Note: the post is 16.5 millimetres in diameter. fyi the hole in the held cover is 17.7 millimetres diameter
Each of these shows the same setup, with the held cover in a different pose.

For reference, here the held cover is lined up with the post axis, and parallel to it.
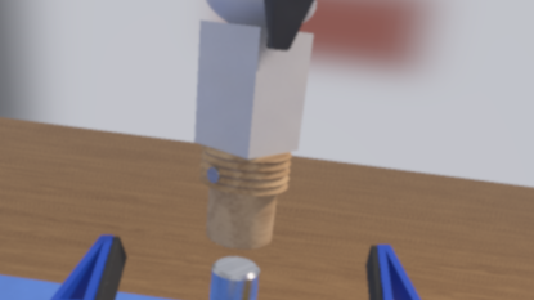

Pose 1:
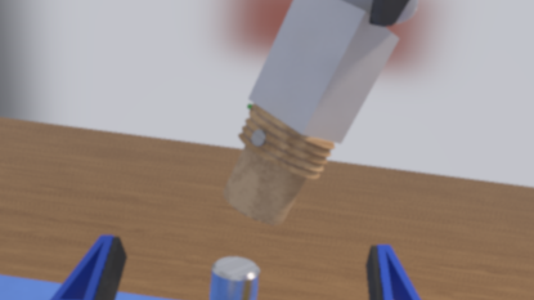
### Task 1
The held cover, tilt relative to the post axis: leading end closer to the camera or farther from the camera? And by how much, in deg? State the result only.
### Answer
Farther, 1°
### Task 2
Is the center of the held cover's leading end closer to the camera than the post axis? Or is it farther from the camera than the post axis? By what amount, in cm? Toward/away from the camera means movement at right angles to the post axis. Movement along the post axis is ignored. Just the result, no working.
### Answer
Closer, 0.01 cm
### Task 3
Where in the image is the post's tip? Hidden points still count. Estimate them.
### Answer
(236, 265)
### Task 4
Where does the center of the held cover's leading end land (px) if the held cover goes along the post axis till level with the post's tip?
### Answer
(247, 266)
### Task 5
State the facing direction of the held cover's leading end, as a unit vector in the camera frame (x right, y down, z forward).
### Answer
[-0.44, 0.82, 0.37]

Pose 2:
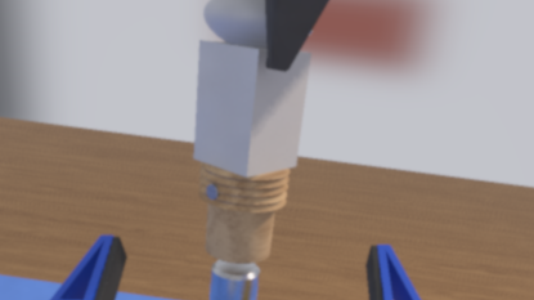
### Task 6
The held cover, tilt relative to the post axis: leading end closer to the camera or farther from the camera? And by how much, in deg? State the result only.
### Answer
0°
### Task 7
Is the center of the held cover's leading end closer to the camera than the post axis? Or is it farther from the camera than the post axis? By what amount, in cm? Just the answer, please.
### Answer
Closer, 0.02 cm
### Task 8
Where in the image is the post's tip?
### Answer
(236, 265)
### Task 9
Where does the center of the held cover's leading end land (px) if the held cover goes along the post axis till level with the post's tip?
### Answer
(236, 266)
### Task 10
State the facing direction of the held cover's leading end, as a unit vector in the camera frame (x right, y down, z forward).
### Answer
[-0.11, 0.91, 0.40]

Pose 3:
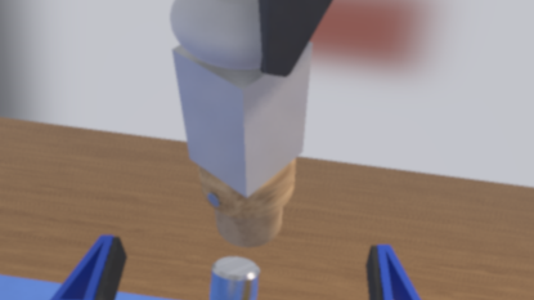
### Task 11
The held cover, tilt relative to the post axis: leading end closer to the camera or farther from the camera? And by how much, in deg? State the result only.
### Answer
Farther, 30°
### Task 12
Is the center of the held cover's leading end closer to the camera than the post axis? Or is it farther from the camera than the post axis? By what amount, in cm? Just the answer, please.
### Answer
Farther, 0.22 cm
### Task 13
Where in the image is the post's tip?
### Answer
(236, 265)
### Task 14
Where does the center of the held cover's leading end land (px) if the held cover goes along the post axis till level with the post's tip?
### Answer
(244, 263)
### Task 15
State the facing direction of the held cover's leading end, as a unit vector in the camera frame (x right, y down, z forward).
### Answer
[-0.02, 0.59, 0.81]

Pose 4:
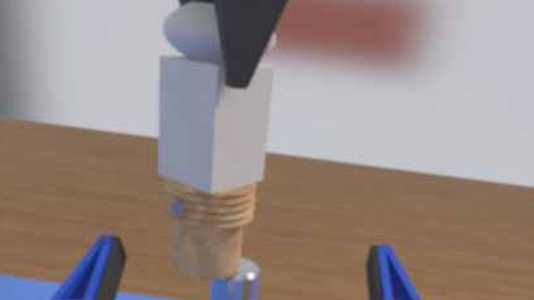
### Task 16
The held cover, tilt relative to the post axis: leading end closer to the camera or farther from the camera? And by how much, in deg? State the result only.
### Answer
0°
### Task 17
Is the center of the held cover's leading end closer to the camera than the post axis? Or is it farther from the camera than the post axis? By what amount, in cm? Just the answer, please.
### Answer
Closer, 0.32 cm
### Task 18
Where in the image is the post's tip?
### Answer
(236, 265)
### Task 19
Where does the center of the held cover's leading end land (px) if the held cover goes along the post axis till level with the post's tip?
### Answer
(206, 267)
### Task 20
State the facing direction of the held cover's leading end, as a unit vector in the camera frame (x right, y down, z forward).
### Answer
[-0.10, 0.91, 0.40]

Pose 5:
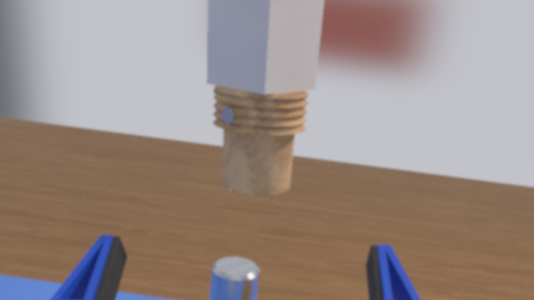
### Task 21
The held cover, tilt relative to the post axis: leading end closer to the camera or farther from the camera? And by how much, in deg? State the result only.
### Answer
Farther, 1°
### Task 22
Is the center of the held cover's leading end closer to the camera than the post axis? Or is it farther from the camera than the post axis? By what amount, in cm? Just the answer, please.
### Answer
Farther, 0.07 cm
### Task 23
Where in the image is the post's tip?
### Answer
(236, 265)
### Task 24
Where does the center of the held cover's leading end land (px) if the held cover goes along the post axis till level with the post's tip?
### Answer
(247, 265)
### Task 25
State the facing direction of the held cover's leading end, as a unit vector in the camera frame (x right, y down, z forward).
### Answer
[-0.07, 0.91, 0.42]

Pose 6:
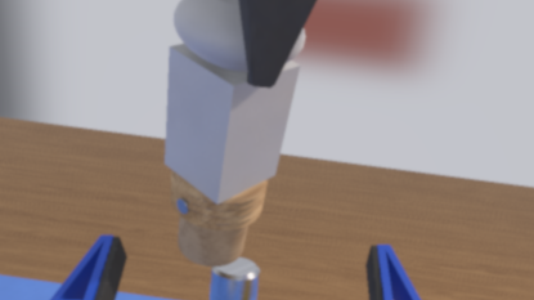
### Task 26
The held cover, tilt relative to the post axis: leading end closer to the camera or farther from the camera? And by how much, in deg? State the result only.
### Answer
Farther, 20°
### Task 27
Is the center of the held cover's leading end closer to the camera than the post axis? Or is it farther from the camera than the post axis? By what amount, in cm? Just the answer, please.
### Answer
Closer, 0.09 cm
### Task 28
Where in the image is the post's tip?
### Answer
(236, 265)
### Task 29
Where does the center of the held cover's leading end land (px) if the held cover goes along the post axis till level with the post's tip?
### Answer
(209, 264)
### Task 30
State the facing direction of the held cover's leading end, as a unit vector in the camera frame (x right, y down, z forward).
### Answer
[-0.18, 0.71, 0.68]

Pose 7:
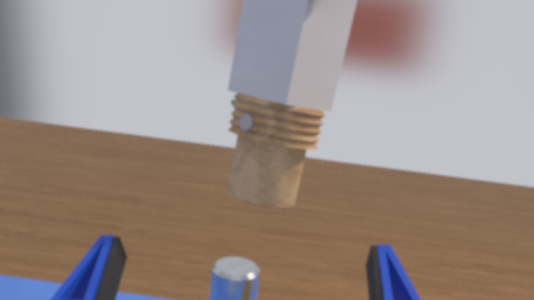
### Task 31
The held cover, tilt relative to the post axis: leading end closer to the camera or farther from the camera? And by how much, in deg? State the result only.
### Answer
Closer, 5°
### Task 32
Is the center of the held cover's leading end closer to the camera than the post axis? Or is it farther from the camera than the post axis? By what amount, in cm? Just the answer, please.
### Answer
Closer, 0.12 cm
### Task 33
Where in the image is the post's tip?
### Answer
(236, 265)
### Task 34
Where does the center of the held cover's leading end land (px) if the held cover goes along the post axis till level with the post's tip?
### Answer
(253, 269)
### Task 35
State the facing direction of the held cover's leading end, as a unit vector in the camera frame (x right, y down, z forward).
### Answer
[-0.20, 0.93, 0.31]
